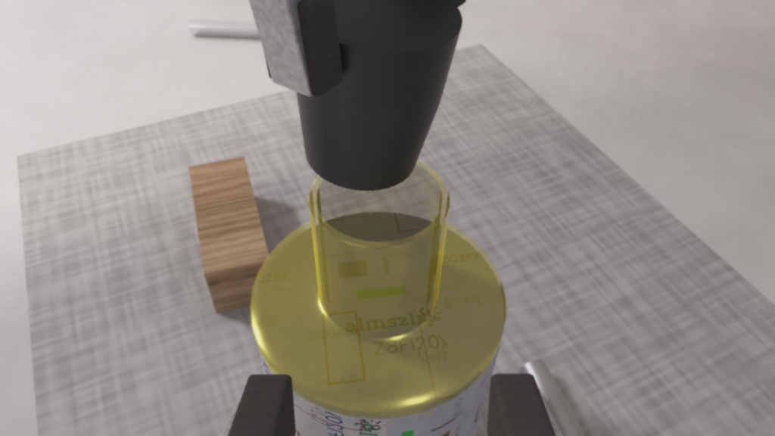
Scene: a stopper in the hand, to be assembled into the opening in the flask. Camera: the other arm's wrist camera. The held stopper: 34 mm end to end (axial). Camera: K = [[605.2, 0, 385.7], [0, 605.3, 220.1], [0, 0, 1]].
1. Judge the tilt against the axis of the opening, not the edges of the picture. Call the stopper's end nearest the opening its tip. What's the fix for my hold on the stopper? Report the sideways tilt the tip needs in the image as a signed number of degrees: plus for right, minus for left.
6°
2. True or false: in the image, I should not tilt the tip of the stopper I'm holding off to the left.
True
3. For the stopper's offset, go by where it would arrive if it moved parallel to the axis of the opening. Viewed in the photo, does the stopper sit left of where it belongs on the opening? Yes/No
Yes
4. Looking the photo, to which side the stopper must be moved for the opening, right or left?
Right
